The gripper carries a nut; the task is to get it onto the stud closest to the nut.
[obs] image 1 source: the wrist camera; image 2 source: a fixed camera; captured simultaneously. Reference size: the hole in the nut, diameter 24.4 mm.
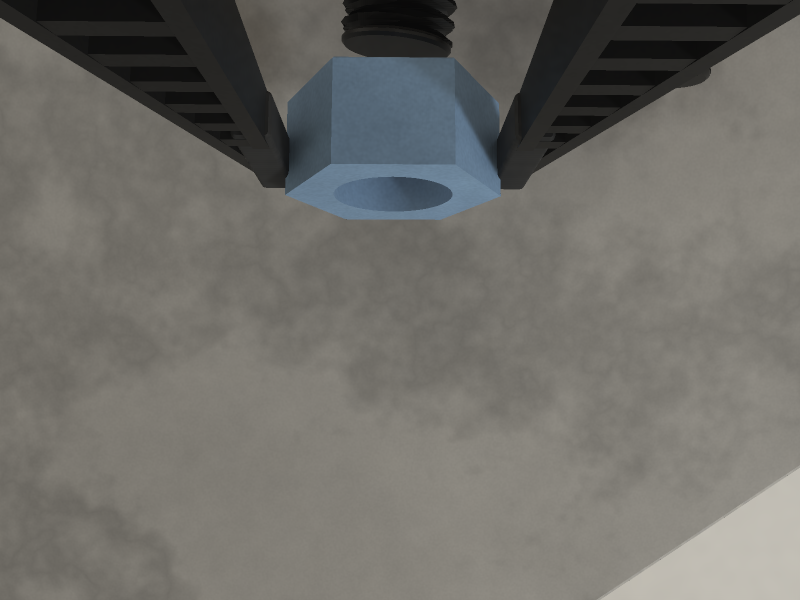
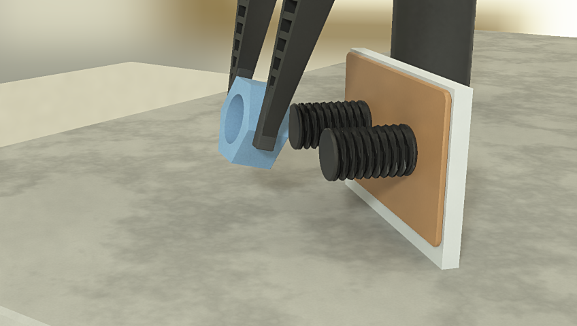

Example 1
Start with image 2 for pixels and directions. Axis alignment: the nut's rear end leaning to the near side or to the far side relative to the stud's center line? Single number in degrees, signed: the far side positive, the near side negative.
-9
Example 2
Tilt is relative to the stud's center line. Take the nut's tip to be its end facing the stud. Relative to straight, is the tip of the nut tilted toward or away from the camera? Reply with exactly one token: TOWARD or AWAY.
AWAY
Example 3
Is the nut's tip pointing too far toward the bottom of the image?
Yes
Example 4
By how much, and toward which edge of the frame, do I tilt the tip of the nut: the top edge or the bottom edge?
13° toward the top edge
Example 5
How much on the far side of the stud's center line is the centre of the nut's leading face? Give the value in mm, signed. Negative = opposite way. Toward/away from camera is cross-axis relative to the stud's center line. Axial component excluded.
-0.8
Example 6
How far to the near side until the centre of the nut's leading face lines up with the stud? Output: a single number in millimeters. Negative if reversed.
-0.8
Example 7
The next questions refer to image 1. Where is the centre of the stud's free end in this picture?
(395, 50)
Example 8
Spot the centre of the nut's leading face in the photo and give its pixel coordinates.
(393, 101)
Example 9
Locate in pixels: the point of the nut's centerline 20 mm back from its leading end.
(393, 193)
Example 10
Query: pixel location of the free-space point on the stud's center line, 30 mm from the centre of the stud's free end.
(381, 194)
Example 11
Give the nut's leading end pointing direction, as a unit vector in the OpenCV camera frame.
[0.00, -0.99, 0.14]
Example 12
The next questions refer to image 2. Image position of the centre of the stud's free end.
(292, 126)
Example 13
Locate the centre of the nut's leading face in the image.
(272, 126)
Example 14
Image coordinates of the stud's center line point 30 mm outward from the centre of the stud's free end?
(233, 129)
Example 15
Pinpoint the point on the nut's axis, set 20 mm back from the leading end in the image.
(234, 119)
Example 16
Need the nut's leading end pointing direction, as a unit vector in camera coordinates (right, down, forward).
[0.90, 0.16, 0.41]
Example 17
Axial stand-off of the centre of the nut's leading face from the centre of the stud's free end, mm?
10.6 mm
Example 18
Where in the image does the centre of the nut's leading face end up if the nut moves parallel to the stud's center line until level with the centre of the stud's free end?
(293, 125)
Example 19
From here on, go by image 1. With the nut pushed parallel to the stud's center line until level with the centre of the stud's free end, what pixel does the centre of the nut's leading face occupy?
(398, 49)
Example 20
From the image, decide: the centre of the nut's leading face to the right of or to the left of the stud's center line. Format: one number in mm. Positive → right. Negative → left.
0.6
